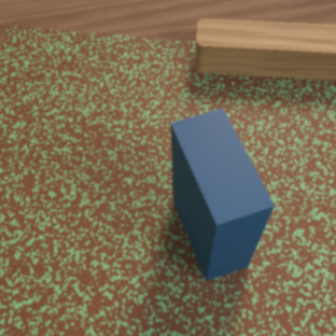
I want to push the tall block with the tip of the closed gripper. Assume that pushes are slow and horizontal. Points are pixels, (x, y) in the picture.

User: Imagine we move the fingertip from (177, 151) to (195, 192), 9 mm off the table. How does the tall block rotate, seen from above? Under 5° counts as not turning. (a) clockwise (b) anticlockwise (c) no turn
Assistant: c

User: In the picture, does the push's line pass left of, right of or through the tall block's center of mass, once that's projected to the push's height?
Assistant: Through it

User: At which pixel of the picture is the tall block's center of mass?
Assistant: (213, 203)
